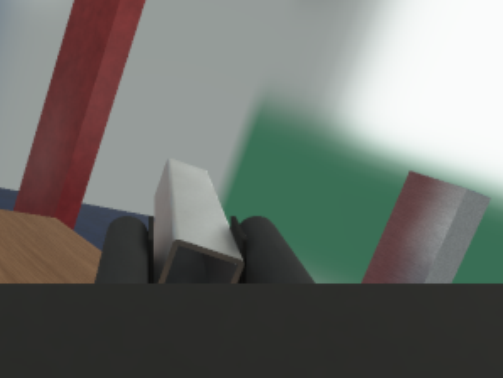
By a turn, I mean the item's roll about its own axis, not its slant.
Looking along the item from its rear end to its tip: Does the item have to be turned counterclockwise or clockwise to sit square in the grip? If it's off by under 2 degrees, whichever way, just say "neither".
Counterclockwise
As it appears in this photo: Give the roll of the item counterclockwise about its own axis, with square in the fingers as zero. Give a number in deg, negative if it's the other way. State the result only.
-19
